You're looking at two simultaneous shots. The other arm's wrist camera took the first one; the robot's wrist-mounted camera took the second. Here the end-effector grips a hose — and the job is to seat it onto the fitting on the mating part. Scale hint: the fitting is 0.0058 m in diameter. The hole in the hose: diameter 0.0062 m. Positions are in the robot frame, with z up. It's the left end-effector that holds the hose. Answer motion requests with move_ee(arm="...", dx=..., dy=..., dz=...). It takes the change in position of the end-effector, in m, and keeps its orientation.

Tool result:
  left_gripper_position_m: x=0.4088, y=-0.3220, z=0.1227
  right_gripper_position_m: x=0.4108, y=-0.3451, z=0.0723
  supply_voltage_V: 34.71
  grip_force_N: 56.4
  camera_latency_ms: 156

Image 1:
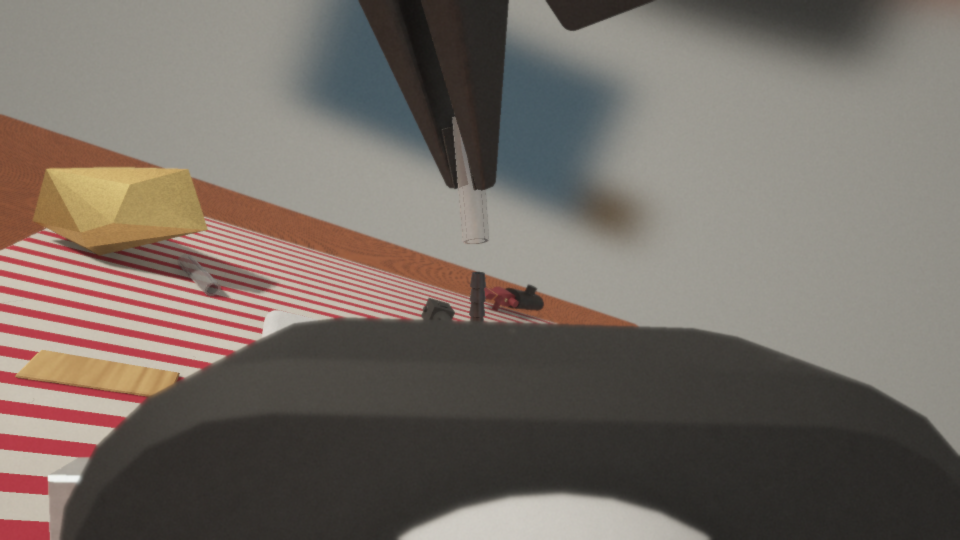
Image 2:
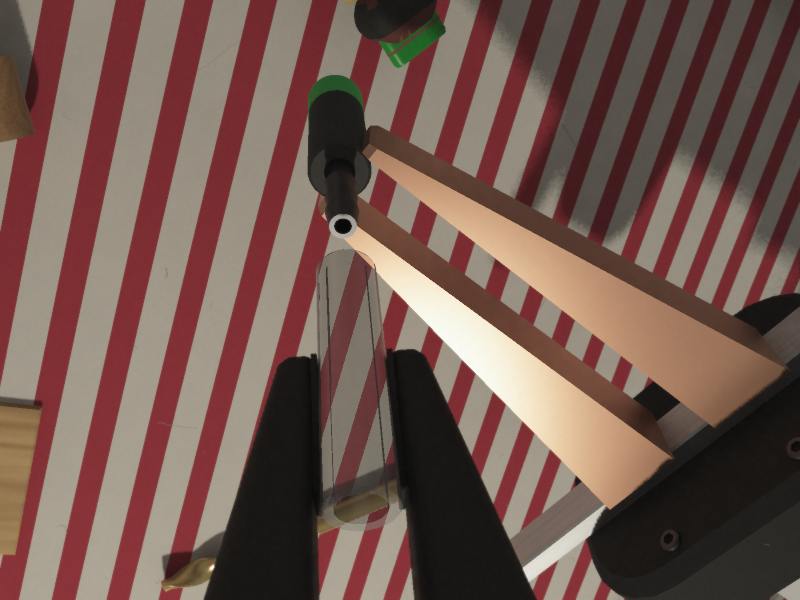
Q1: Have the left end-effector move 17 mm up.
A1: move_ee(arm="left", dx=0.0000, dy=0.0000, dz=0.0170)
